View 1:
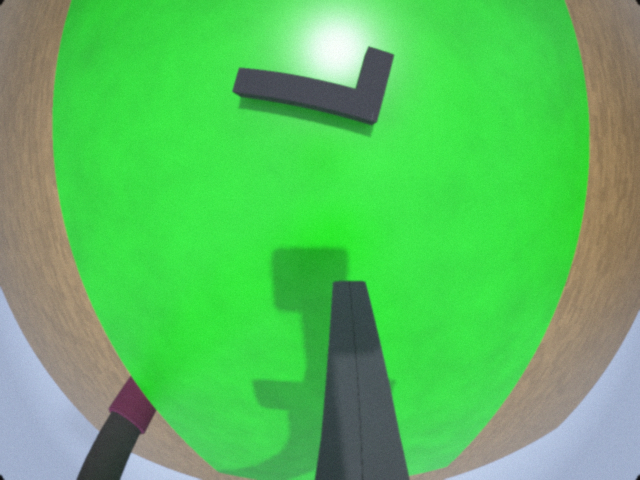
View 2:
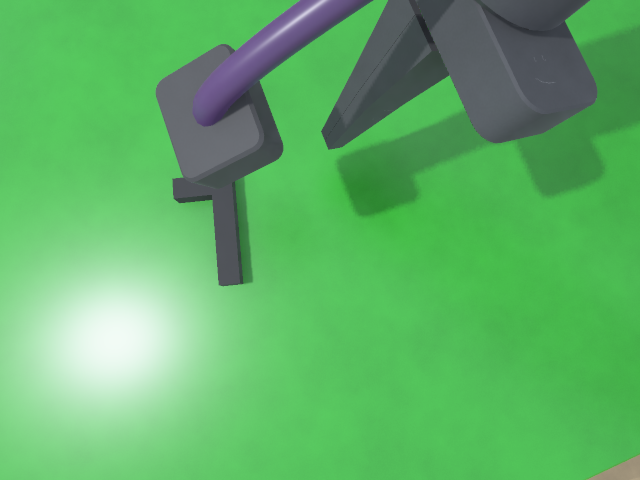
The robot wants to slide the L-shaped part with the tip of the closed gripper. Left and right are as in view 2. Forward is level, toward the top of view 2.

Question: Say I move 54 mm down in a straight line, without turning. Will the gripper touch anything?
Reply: No
